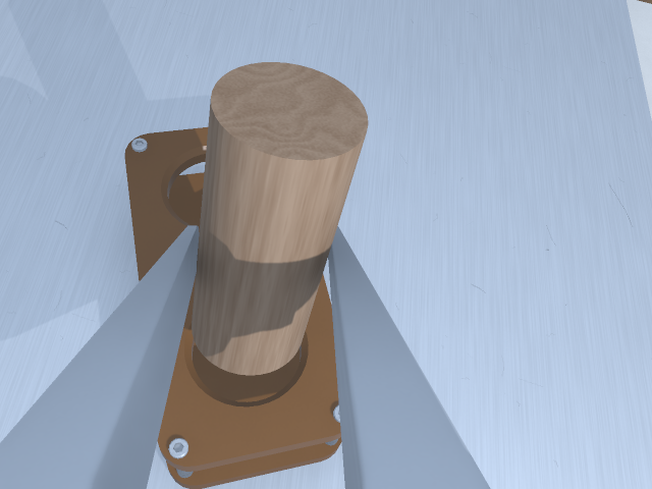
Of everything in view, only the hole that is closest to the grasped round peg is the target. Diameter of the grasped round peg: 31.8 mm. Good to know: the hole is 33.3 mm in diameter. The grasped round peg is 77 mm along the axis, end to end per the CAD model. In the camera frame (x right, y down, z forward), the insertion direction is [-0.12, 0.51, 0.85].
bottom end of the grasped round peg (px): (248, 326)
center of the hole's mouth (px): (247, 346)
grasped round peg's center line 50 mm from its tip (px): (272, 202)
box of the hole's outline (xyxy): [191, 296, 301, 399]
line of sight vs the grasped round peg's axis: 35.2°
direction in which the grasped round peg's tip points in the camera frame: [-0.20, 0.66, 0.72]
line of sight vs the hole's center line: 21.8°
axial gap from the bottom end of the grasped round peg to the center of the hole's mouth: 13 mm
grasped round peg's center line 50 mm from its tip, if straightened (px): (251, 235)
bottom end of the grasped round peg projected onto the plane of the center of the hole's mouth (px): (247, 343)
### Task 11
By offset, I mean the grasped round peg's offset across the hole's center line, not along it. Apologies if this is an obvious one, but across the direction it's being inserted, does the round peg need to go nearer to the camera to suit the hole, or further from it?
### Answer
nearer
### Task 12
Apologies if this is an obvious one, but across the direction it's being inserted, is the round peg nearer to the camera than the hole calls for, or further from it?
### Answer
further
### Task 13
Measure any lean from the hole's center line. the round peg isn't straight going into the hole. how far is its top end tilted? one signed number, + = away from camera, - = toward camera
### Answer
+11.4°
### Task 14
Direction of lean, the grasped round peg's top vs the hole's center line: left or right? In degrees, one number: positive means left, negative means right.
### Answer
-5.0
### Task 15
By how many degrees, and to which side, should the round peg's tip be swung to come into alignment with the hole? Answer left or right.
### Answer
5.0 degrees, right
